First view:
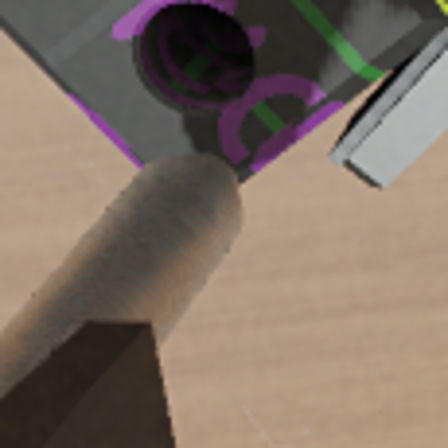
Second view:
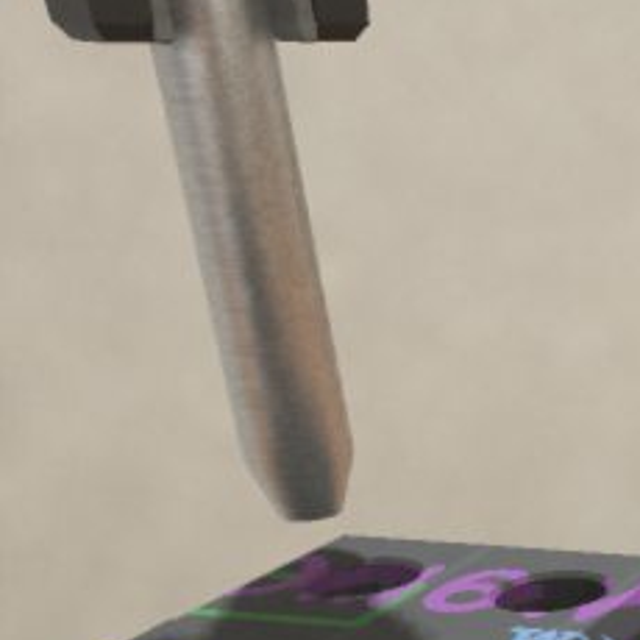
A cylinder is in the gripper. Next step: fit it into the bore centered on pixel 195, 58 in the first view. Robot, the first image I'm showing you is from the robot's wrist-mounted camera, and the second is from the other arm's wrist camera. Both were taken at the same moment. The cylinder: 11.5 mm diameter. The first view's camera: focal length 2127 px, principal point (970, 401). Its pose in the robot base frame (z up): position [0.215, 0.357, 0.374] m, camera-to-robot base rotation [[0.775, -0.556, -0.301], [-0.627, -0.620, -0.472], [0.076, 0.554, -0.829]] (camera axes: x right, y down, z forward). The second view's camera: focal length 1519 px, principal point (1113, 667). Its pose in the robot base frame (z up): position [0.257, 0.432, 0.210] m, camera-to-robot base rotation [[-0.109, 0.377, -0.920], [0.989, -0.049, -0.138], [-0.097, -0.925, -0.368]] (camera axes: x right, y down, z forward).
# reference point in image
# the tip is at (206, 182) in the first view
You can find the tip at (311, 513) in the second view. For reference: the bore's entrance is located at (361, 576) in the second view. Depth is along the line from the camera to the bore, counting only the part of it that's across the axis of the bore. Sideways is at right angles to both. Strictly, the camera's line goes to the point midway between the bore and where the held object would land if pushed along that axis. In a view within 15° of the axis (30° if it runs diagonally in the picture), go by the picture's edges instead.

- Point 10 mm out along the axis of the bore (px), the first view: (166, 91)
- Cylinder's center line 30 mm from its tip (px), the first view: (110, 305)
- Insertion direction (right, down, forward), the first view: [-0.02, -0.47, 0.88]
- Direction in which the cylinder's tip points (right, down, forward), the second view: [-0.01, 0.92, 0.40]
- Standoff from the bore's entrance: 4.7 mm
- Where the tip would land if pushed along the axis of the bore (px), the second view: (319, 551)
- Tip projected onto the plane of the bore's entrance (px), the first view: (219, 166)
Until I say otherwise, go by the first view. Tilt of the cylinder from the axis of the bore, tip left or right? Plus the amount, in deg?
0°
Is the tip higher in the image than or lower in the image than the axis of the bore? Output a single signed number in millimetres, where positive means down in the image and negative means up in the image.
12.0
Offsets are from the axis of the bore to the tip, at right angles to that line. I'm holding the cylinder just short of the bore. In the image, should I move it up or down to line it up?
up
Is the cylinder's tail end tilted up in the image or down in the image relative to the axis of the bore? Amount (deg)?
0°
